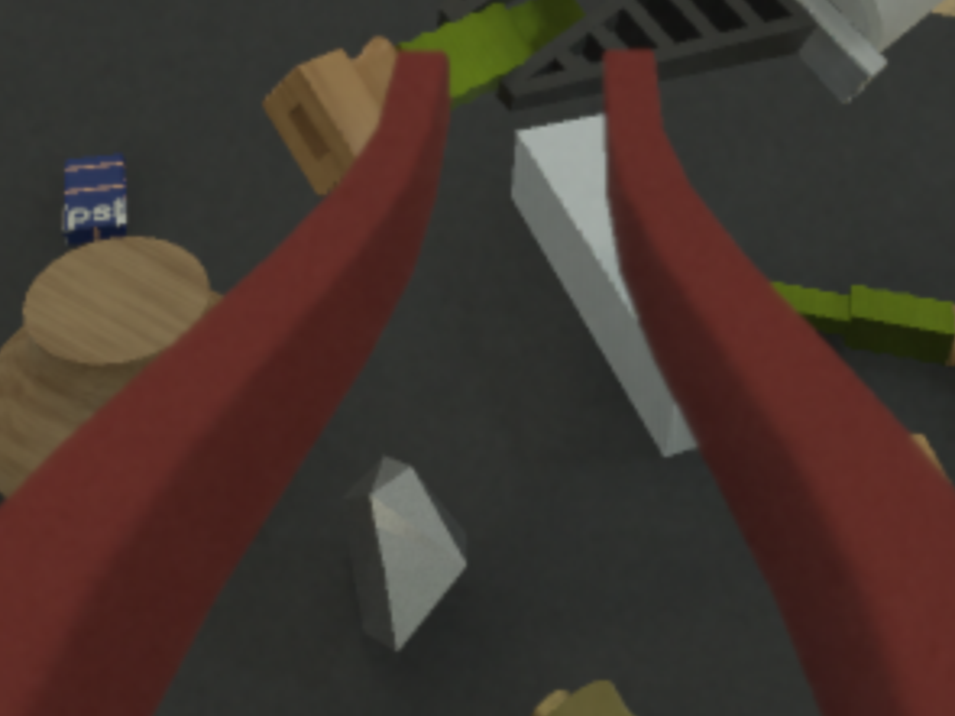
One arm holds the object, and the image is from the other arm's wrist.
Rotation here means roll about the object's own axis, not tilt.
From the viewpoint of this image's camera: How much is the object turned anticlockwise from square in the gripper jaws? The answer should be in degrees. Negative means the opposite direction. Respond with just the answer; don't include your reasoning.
-10
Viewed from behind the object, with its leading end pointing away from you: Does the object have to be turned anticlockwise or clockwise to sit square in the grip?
clockwise
